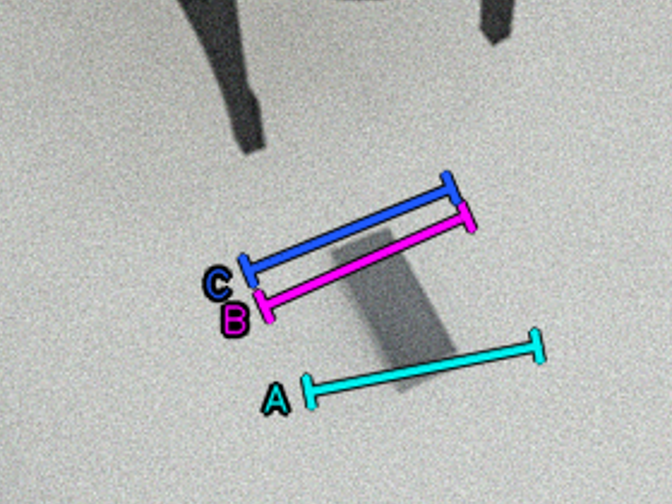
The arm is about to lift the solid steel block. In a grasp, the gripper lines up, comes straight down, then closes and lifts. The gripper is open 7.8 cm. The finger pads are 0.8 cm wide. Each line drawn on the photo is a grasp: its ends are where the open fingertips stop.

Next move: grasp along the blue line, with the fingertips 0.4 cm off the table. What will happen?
The fingers miss it, and close on air.
